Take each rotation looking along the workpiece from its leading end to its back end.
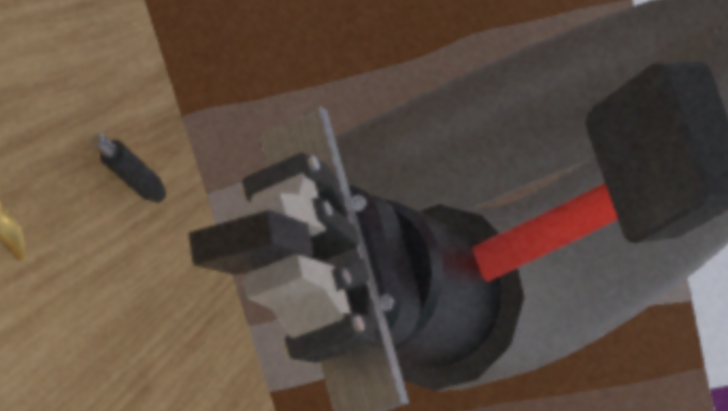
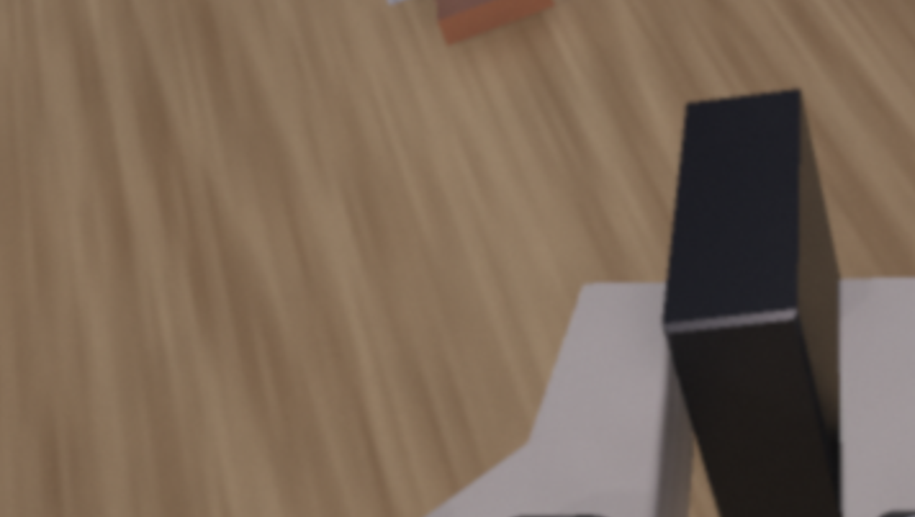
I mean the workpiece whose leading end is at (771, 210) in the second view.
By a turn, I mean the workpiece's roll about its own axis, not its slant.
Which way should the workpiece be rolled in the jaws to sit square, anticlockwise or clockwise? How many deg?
anticlockwise, 7 degrees
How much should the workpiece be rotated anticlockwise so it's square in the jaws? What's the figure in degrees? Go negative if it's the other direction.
7
